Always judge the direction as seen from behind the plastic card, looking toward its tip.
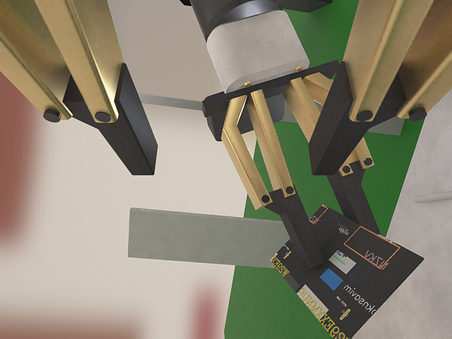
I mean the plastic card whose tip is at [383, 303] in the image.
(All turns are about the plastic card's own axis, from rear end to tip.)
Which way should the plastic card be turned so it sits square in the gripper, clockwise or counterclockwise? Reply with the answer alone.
counterclockwise
